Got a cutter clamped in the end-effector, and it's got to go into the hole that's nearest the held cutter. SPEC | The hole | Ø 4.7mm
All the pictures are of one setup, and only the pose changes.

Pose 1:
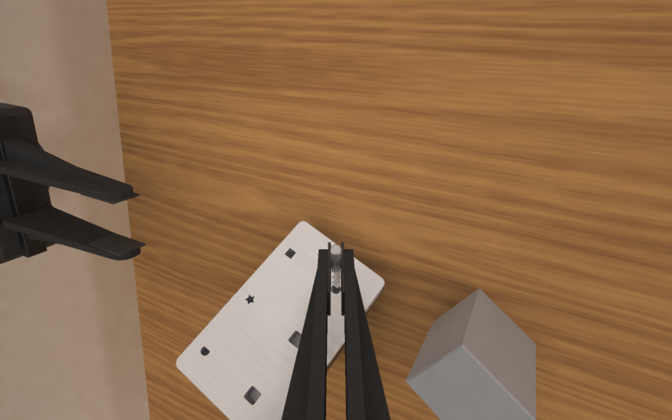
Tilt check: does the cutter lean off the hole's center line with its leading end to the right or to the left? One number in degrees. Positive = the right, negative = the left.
0
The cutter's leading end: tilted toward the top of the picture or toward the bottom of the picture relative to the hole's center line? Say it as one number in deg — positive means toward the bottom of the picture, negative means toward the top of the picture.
0
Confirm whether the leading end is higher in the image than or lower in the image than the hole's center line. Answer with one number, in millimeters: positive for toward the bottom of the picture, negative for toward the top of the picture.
0.0
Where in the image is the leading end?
(336,284)

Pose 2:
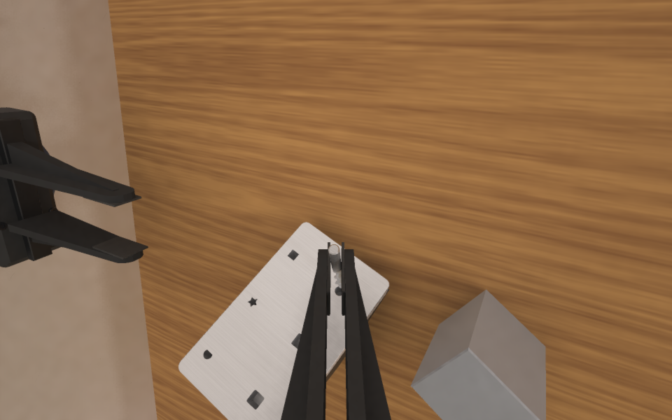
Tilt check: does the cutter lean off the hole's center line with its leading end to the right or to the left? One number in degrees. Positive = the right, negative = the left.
1
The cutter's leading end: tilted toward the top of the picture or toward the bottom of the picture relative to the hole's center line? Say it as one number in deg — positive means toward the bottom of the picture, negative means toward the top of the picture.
0
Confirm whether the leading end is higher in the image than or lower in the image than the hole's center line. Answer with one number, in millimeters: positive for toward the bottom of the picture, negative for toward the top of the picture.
-1.5
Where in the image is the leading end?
(339,284)

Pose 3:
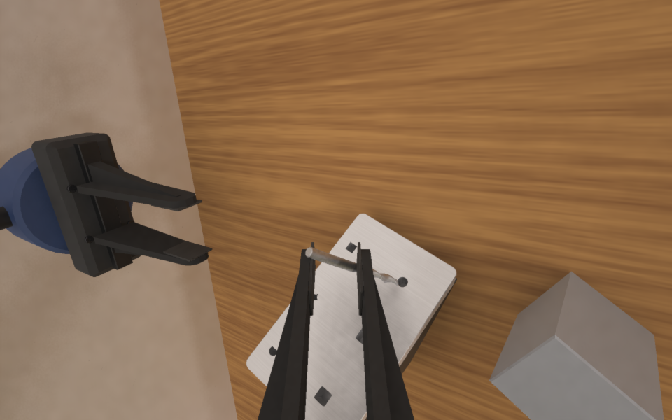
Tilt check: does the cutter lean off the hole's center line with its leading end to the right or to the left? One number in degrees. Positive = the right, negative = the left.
35
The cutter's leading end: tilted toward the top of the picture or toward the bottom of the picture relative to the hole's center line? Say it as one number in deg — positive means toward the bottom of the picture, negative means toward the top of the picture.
2
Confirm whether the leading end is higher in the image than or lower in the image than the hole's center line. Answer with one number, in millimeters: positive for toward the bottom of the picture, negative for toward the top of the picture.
1.5
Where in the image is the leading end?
(396,282)

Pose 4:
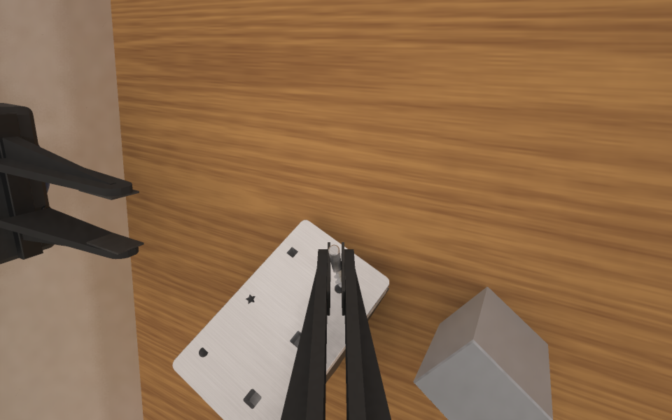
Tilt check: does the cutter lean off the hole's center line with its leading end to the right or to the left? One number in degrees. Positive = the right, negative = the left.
3
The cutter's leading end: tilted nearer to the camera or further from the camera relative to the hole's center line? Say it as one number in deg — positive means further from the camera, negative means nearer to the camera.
3
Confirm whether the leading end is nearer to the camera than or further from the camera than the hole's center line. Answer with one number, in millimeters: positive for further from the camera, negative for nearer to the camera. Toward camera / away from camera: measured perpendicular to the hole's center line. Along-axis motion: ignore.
1.3
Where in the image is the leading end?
(339,283)

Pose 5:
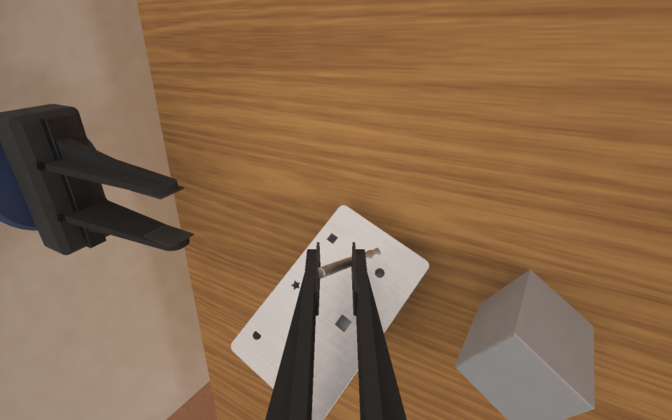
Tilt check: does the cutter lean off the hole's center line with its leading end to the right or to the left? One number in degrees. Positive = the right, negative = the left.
25
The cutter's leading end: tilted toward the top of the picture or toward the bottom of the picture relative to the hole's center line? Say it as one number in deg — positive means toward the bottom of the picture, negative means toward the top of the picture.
-20
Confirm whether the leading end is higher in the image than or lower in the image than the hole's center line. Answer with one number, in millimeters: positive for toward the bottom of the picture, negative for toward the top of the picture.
-8.2
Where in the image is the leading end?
(378,251)

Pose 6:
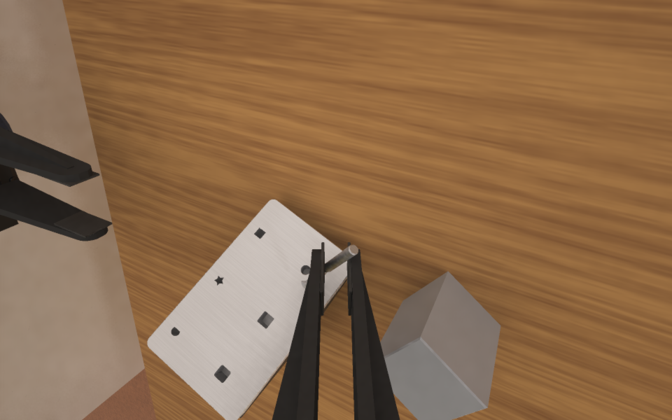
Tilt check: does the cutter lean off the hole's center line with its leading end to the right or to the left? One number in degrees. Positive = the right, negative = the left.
-25
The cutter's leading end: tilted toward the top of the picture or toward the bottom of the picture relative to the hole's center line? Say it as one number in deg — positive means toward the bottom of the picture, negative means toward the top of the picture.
9
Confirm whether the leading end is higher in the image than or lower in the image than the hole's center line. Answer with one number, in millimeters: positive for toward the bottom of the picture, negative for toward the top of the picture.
7.9
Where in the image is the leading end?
(303,284)

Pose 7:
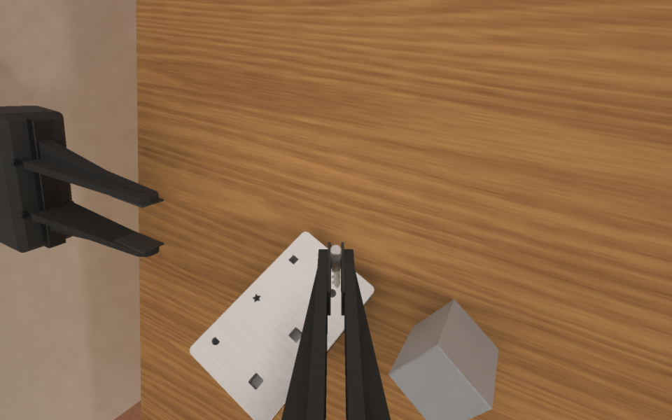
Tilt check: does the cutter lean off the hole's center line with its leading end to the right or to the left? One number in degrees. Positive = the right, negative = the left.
4
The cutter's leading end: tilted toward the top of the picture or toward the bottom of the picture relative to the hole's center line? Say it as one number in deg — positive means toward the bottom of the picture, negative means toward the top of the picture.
0
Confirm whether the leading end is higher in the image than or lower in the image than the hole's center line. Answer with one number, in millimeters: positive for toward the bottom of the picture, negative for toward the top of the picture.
4.4
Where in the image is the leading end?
(336,284)
